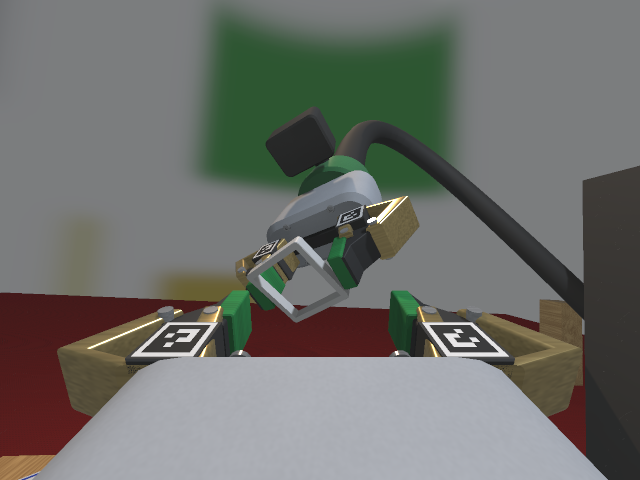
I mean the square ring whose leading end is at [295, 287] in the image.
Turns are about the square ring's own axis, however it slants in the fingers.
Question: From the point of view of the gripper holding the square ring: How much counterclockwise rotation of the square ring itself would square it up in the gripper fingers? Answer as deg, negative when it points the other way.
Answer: 13.1

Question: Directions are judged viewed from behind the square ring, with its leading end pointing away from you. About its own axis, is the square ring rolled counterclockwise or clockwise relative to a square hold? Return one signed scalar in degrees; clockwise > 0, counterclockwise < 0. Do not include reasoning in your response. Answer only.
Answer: 13.1
